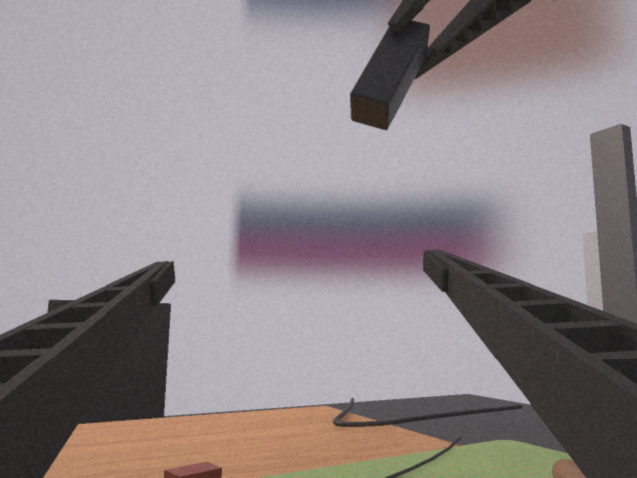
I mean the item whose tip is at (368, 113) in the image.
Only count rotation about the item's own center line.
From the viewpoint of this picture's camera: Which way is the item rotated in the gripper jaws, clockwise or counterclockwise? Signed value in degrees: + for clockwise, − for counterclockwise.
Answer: 22.1
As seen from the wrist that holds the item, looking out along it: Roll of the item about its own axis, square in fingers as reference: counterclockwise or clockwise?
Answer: Counterclockwise
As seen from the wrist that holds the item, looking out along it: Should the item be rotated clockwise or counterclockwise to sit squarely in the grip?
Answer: Clockwise
